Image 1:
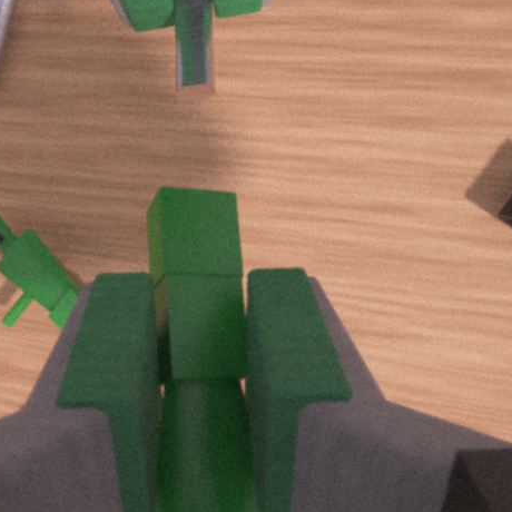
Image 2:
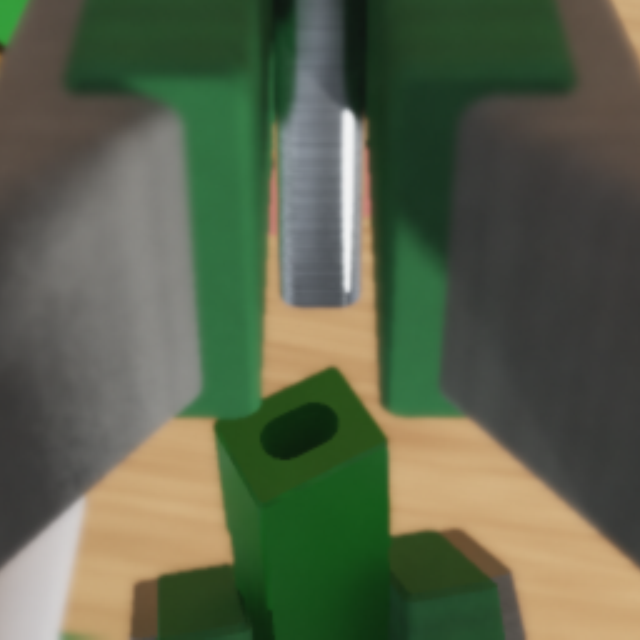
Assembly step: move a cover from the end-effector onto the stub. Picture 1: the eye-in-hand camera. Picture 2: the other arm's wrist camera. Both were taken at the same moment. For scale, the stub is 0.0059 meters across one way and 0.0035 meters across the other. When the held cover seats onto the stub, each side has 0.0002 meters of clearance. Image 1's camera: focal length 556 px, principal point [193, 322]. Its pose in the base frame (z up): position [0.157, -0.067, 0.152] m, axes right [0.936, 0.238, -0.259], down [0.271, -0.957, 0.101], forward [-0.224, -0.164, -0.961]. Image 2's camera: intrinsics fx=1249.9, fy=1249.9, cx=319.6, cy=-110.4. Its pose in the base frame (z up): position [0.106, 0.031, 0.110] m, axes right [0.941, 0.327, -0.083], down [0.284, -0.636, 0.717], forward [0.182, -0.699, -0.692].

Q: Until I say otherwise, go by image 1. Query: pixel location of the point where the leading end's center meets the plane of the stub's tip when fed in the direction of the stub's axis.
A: [187, 100]

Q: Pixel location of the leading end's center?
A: [190, 202]

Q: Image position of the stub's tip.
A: [195, 92]

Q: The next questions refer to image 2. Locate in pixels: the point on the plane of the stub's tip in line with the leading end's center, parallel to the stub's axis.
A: [297, 272]

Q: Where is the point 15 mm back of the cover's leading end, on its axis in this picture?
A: [309, 553]

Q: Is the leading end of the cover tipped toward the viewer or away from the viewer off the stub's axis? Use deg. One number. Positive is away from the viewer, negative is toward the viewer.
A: 0

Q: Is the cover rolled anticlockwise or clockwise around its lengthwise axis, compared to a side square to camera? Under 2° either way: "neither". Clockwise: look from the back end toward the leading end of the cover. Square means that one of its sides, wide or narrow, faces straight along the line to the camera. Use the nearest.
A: clockwise

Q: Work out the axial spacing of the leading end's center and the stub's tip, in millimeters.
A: 17

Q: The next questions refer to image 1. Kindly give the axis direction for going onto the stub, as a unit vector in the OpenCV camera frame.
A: [-0.02, -0.97, 0.22]

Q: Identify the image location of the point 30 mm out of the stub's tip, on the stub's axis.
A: [201, 287]

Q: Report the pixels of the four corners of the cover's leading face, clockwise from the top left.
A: [159, 184], [237, 191], [216, 217], [145, 212]

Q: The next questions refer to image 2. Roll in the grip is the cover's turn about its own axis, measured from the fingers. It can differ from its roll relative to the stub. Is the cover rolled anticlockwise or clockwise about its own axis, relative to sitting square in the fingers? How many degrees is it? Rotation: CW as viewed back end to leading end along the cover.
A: 18° clockwise

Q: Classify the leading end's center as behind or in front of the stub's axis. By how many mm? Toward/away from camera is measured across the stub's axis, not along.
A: 2 mm behind

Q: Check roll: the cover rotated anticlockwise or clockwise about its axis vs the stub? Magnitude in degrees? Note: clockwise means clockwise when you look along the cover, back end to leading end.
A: 29° clockwise

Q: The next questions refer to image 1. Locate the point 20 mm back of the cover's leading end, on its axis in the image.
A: [199, 337]

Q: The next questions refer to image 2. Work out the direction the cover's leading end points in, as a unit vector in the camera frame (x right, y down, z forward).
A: [-0.04, -0.88, -0.47]

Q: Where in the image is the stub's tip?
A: [320, 289]

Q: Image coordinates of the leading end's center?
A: [299, 430]

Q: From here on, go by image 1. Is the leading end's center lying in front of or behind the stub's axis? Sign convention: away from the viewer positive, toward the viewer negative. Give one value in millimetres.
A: 2

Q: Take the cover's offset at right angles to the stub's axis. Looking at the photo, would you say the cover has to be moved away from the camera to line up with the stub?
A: No

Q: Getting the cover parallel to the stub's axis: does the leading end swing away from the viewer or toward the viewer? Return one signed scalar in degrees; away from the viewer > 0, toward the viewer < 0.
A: 0

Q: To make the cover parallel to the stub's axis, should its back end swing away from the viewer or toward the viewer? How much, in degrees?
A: 0°
